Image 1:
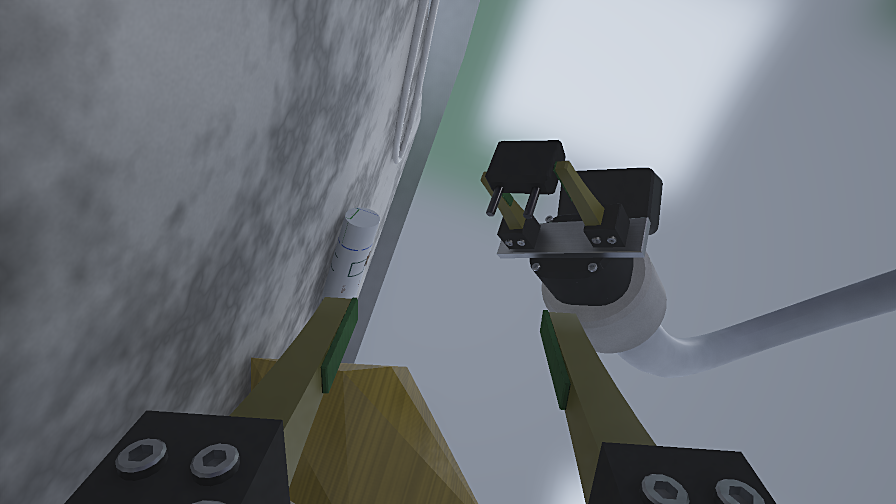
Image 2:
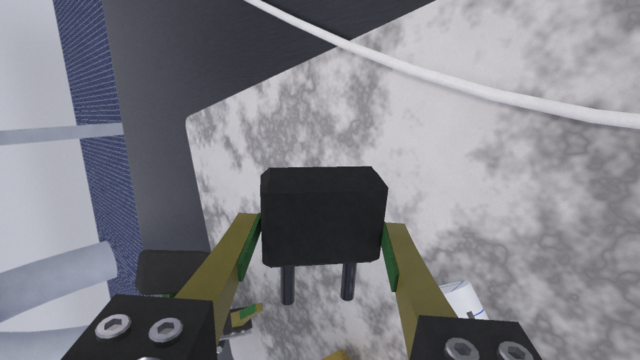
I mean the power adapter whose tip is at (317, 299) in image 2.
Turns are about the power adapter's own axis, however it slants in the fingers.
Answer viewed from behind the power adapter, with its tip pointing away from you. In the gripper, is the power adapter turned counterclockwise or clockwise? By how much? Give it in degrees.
10° counterclockwise
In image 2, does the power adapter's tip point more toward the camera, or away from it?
away
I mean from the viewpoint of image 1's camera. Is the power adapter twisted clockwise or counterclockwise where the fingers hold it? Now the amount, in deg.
10° clockwise
